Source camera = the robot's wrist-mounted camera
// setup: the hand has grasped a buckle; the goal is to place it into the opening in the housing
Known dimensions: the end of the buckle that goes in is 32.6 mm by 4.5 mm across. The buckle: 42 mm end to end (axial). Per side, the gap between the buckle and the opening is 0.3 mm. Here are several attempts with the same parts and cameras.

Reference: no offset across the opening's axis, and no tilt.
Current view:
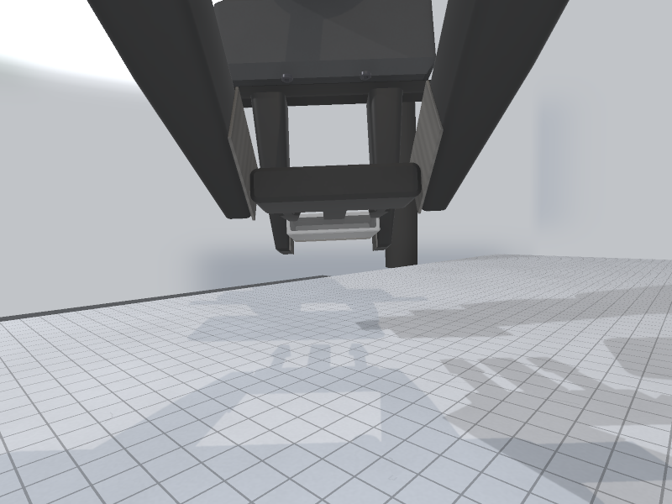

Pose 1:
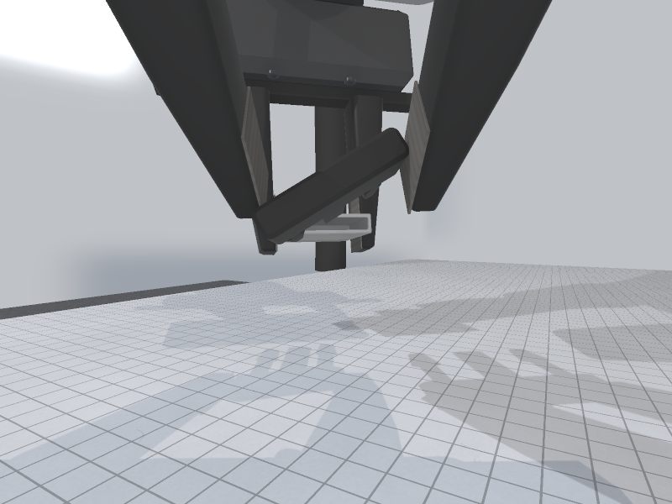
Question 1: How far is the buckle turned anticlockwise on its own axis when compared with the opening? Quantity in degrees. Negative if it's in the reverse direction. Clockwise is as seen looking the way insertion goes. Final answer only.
+29
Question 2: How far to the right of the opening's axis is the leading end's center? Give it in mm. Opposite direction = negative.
-5
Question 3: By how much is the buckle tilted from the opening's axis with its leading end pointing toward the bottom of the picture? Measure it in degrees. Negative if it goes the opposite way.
-1
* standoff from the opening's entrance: 26 mm

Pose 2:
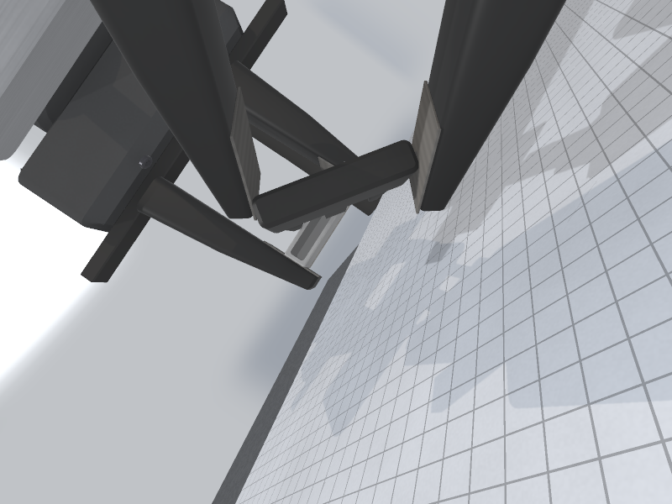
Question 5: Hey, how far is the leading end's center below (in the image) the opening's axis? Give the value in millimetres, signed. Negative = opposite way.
-2
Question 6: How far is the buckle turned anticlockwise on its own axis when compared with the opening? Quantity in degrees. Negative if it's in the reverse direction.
-36
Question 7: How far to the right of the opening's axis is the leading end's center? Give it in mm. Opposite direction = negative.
+3
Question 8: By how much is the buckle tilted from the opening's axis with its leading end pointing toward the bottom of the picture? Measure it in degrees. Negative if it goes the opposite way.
-2
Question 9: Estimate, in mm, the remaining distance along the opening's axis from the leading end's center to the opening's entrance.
Unclear when looking along the axis: about 0 to 4 mm. A side view would settle it.

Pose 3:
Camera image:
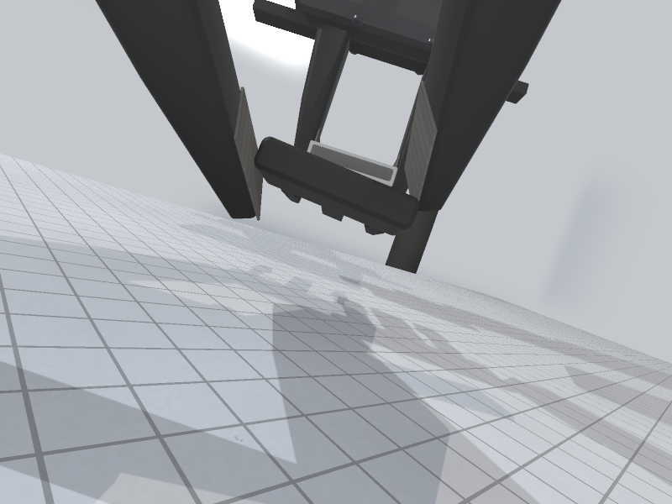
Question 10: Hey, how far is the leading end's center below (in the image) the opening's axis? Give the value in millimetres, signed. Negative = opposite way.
+23
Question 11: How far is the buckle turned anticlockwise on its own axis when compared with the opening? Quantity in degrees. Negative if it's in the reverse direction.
-5
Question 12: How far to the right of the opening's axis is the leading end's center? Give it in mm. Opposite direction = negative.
-7
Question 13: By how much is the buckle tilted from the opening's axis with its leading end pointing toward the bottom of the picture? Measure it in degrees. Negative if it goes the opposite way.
0
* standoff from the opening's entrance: 26 mm

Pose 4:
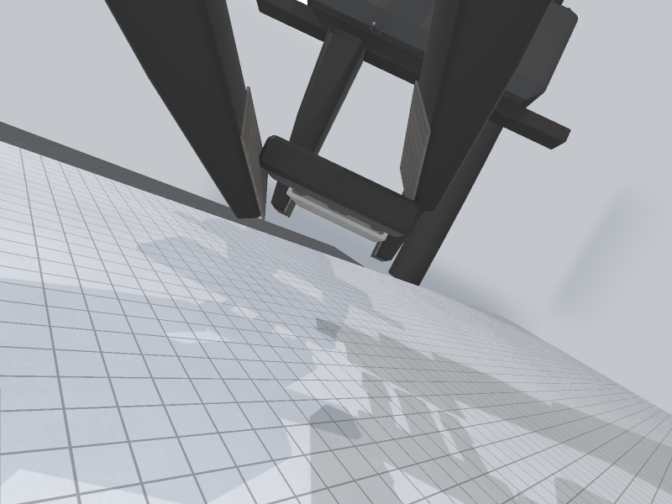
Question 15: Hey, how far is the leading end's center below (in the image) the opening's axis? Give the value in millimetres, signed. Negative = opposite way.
0
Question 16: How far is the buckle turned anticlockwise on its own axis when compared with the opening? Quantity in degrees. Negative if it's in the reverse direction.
0
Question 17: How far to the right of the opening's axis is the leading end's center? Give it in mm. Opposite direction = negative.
0
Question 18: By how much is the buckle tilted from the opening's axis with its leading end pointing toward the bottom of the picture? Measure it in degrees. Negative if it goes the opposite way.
0
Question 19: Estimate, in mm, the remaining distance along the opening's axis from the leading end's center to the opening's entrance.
Unclear when looking along the axis: about 0 to 6 mm. A side view would settle it.

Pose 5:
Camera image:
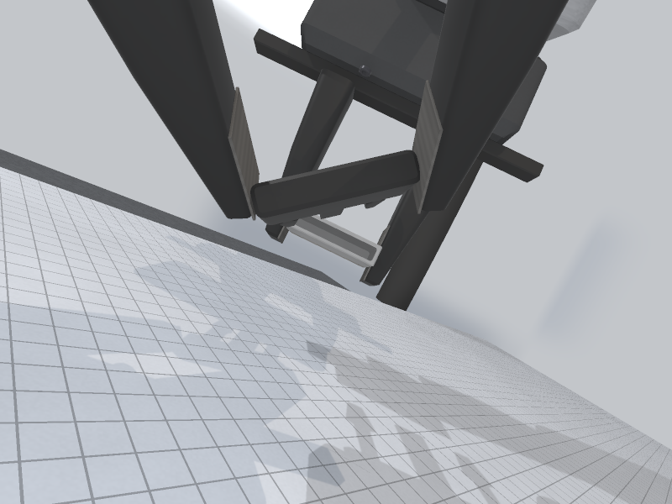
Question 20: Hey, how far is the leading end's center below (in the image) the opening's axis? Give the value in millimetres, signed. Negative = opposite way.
-7
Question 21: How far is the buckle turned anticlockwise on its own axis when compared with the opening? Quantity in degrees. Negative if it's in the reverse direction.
+39
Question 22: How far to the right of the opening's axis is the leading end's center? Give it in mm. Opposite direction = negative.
-1
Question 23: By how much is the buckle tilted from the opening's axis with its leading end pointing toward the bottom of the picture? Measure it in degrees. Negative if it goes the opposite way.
-1
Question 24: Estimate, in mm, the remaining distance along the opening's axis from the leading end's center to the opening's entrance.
Unclear when looking along the axis: about 1 to 15 mm. A side view would settle it.

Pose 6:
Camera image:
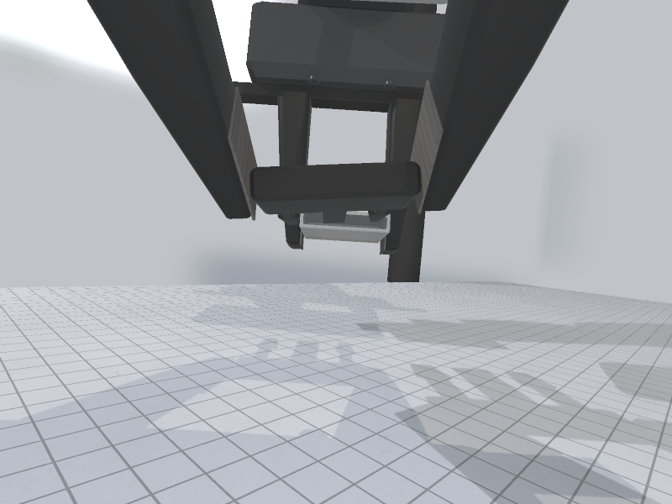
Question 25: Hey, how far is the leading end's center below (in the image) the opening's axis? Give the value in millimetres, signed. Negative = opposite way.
+4
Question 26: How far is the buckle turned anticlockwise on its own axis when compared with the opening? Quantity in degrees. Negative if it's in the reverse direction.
+6
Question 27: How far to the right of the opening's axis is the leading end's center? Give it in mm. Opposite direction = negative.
-5
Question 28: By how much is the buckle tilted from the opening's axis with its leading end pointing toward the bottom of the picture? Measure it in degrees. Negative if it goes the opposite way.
0
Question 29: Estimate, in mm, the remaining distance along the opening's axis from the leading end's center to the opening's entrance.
Unclear when looking along the axis: about 18 to 34 mm. A side view would settle it.

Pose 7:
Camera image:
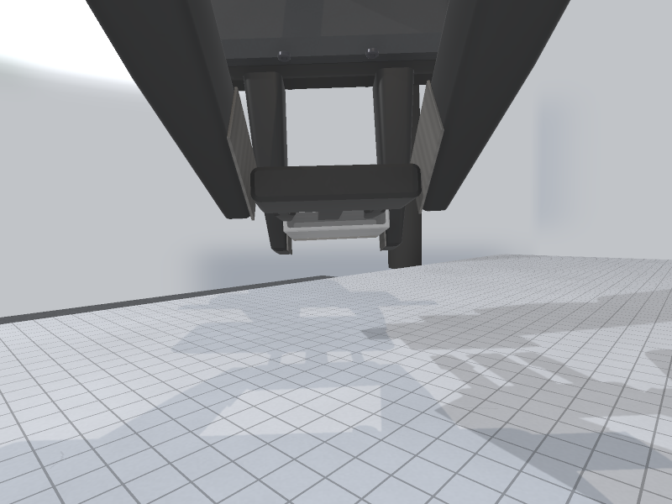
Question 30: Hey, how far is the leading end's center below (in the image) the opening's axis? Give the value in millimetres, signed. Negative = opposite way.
-1
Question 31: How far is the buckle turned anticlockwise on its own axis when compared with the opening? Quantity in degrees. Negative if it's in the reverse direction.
0
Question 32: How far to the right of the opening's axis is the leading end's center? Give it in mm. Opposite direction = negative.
-3
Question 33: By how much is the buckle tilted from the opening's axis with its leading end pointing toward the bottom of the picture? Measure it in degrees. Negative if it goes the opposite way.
0
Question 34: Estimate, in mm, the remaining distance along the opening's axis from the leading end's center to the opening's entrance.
Unclear when looking along the axis: about 0 to 11 mm. A side view would settle it.
